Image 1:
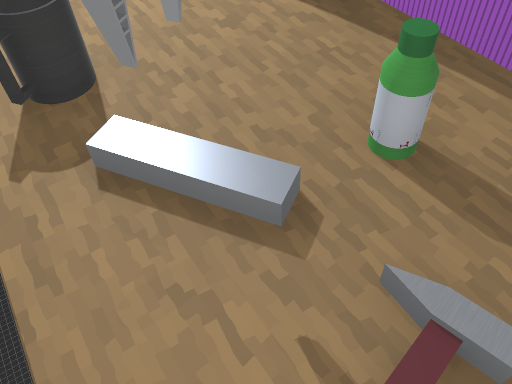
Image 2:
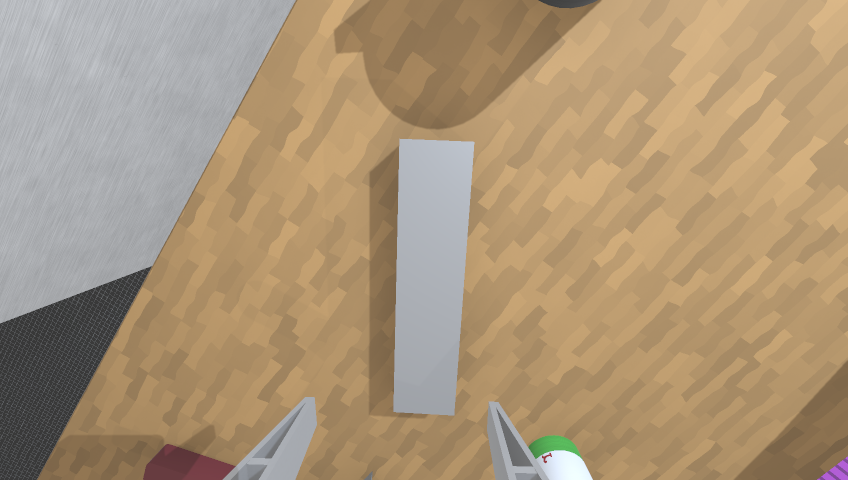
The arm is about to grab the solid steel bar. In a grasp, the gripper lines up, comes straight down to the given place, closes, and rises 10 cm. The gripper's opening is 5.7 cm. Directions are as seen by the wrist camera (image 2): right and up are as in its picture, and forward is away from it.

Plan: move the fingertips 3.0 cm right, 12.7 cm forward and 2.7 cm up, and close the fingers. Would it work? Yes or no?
No

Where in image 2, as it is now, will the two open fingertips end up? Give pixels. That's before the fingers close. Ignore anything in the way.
(415, 281) and (495, 282)
